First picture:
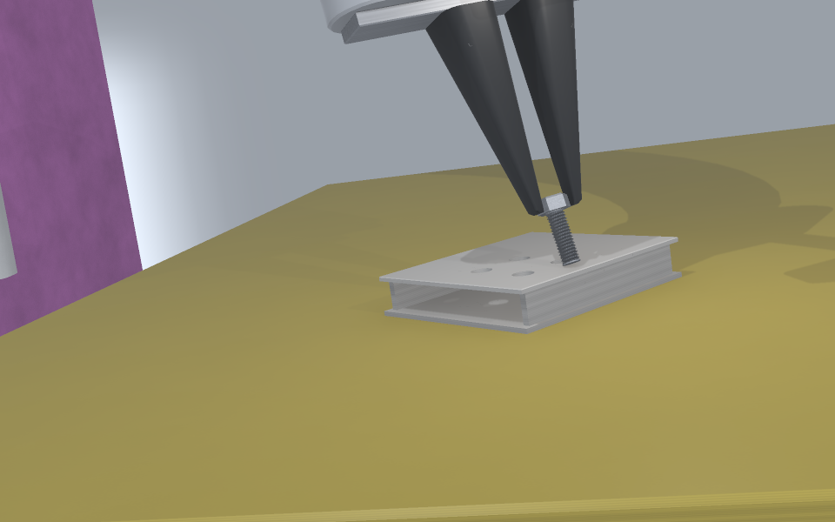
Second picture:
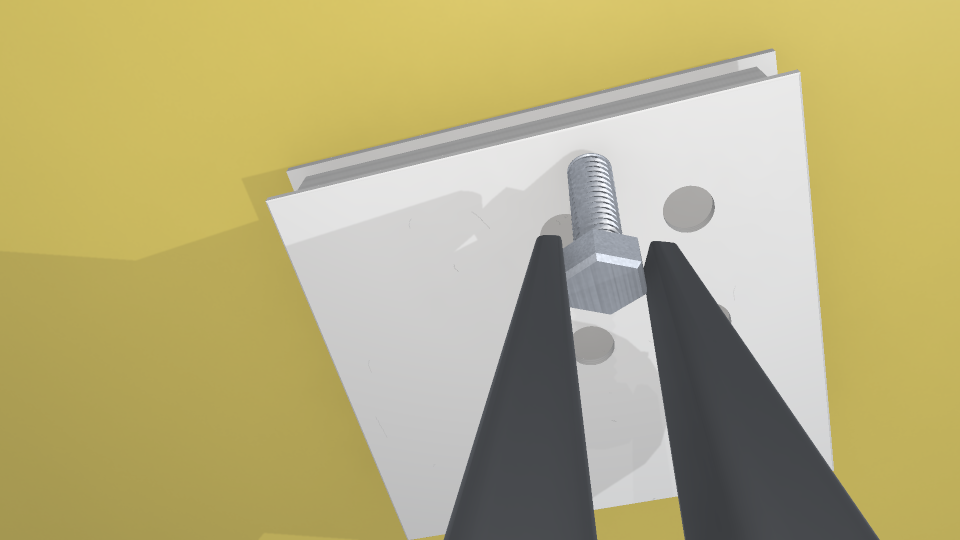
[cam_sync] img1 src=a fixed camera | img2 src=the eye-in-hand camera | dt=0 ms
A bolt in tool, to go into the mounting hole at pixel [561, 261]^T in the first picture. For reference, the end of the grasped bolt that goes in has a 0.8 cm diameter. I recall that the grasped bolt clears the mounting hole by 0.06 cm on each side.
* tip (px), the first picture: (571, 263)
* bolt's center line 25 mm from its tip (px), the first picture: (552, 204)
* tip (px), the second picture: (589, 169)
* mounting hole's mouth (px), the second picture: (564, 236)
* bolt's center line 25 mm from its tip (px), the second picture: (602, 273)
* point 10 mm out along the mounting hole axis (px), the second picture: (567, 261)
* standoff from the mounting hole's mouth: 1.3 mm
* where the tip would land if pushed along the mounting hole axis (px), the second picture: (588, 167)
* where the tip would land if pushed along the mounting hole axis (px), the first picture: (572, 266)
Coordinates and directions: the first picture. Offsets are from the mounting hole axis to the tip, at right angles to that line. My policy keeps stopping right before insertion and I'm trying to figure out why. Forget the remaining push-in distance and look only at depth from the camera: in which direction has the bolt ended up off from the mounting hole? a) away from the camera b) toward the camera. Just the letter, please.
b
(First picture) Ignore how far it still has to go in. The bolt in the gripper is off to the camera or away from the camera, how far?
To the camera, 13.5 mm.
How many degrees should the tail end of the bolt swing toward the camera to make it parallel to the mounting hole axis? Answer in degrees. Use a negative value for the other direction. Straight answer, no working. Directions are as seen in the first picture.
15
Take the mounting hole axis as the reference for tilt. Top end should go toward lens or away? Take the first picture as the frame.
toward
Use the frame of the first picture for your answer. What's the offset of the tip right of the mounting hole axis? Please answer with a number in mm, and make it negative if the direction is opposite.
4.1
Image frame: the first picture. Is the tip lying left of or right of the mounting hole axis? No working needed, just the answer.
right
